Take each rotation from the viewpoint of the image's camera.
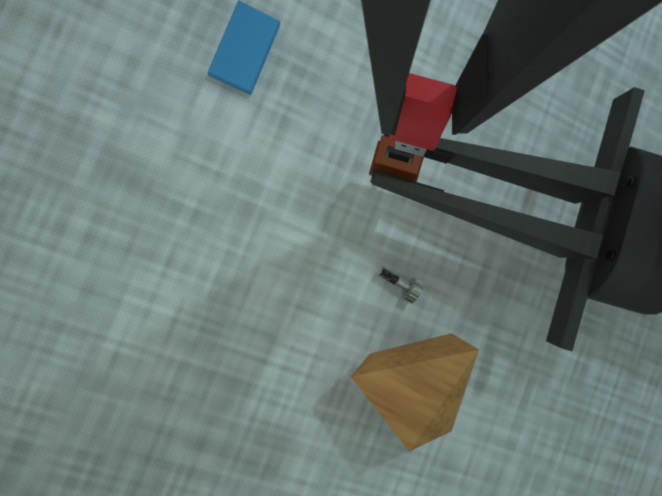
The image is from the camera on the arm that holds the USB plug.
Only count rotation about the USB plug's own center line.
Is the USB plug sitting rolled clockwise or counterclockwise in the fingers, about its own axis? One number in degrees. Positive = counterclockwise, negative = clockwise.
-16
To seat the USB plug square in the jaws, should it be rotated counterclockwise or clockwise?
counterclockwise
